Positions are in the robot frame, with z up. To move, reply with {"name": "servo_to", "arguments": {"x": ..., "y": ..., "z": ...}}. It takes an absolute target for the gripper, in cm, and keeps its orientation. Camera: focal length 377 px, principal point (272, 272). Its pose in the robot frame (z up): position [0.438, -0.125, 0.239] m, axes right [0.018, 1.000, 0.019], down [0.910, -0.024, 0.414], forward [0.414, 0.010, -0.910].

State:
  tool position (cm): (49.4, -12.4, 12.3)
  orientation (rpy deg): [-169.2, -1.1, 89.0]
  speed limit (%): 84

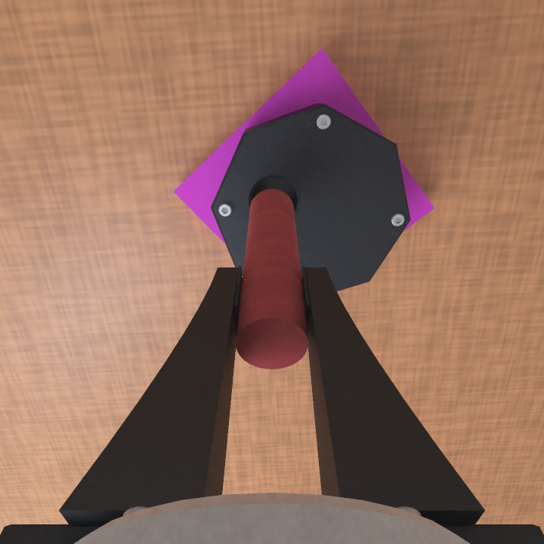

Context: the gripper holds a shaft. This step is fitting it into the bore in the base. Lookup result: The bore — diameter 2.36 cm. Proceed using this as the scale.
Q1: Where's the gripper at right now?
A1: (49.4, -12.4, 12.3)
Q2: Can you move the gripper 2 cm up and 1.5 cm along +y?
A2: {"name": "servo_to", "arguments": {"x": 49.4, "y": -10.9, "z": 14.3}}
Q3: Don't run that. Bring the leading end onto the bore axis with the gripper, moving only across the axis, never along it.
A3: {"name": "servo_to", "arguments": {"x": 49.5, "y": -12.2, "z": 12.3}}
